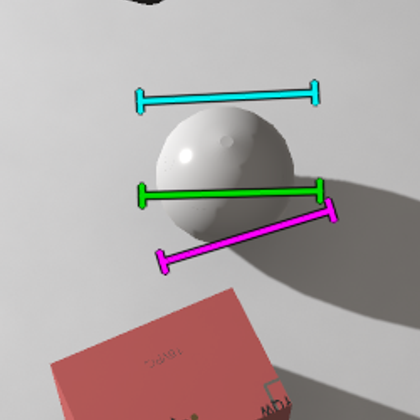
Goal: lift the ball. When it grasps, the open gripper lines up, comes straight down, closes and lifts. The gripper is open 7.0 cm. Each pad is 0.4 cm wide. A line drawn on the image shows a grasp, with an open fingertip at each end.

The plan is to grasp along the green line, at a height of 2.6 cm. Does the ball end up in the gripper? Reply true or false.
true
